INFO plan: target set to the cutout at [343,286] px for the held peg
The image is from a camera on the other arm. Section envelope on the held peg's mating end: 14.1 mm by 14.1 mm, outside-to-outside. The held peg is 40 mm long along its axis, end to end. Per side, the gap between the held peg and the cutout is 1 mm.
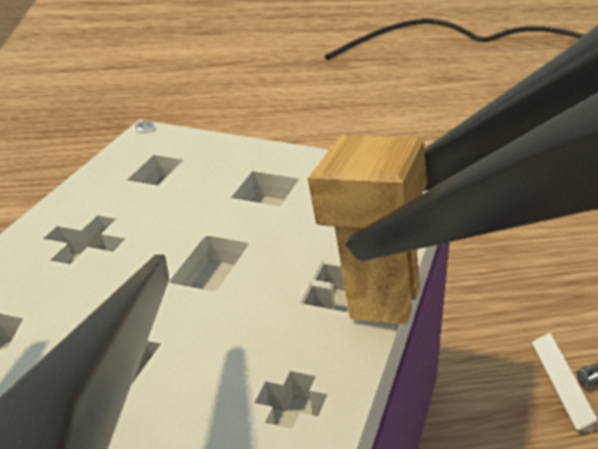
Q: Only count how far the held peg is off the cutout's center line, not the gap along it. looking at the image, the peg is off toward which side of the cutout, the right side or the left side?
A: the right side
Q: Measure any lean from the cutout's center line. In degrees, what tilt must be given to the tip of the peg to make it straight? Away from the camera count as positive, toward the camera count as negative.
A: +5°
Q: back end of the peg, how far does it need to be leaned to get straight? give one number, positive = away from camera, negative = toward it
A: -5°
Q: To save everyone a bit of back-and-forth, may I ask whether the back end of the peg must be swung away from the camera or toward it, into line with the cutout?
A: Toward
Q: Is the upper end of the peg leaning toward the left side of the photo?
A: Yes
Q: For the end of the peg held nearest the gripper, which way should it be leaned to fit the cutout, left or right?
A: right
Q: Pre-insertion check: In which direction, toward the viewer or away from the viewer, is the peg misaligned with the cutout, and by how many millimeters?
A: Toward the viewer, 8.4 mm
